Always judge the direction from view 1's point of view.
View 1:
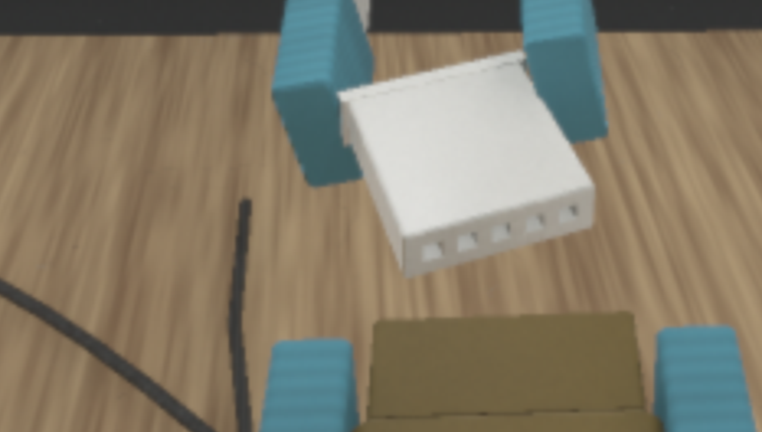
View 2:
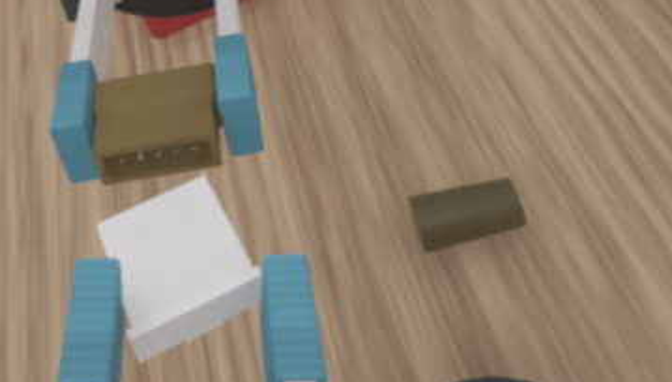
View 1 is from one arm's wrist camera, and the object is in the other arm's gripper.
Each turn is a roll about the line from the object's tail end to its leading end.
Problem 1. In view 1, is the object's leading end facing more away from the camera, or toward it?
Toward
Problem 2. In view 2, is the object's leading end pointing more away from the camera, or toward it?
Away
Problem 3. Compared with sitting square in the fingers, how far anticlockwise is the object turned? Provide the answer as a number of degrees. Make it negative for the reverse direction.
-13
